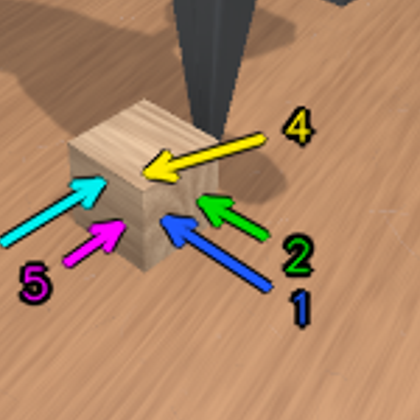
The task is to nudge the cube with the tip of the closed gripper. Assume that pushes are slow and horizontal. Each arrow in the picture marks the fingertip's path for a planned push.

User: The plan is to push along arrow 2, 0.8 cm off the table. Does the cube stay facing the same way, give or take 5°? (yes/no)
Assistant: no
